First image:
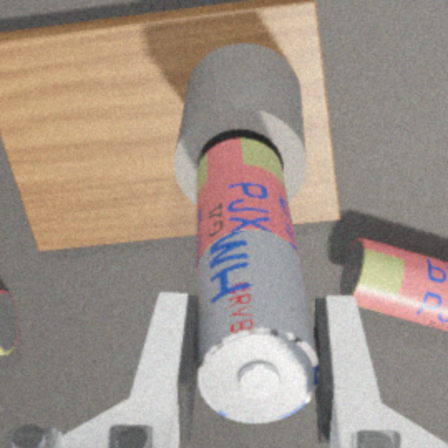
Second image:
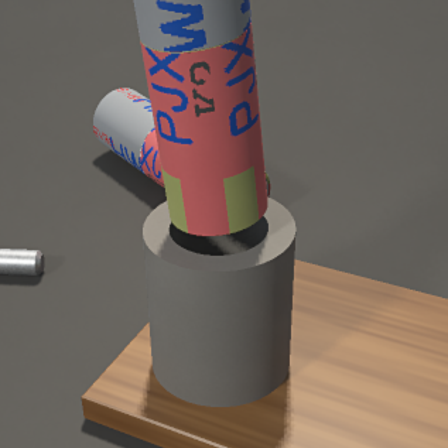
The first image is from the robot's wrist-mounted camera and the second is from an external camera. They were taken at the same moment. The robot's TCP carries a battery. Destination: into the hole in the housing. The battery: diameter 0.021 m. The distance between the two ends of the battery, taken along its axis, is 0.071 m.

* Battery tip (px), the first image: [239, 176]
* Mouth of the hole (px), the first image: [240, 166]
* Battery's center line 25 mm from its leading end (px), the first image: [245, 232]
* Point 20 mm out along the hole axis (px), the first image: [237, 213]
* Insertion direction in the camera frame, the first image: [0.02, -0.49, 0.87]
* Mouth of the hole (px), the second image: [218, 227]
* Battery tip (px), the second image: [218, 209]
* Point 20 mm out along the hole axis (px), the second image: [217, 144]
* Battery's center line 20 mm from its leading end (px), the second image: [207, 124]
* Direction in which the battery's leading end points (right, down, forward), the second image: [0.17, 0.76, 0.62]
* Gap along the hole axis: 5 mm
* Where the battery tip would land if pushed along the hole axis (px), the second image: [218, 227]
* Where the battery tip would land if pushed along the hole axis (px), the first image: [240, 166]
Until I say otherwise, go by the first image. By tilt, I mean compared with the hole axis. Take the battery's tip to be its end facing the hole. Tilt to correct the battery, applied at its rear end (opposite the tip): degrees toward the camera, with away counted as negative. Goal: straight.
-4°
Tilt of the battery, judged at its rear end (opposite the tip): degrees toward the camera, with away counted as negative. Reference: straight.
4°
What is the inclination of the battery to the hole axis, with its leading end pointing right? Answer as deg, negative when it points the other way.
-4
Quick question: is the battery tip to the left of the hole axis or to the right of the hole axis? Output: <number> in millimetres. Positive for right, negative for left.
0
